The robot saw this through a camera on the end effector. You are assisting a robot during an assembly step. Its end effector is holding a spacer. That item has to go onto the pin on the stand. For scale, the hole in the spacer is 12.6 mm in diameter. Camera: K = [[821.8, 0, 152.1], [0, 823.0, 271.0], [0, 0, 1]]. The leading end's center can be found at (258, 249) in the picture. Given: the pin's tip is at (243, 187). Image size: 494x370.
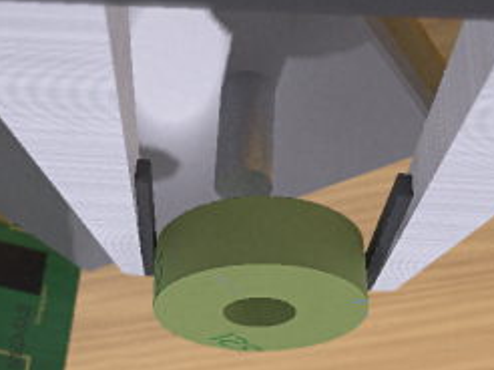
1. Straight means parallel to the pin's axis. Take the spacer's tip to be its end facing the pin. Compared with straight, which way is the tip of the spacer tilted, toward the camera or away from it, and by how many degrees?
Toward the camera, 5°

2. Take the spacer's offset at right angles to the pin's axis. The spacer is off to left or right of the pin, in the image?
Right

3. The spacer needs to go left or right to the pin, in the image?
Left

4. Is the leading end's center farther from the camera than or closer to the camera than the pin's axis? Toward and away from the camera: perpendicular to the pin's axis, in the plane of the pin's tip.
Farther

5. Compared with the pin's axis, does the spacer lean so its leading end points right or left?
Left

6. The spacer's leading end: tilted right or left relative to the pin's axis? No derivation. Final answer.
Left
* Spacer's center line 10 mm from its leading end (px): (259, 300)
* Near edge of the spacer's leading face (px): (262, 194)
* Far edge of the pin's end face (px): (242, 204)
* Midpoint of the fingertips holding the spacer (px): (256, 274)
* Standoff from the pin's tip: 10.1 mm
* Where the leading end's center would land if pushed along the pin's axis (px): (259, 203)
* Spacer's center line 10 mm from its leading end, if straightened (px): (256, 297)
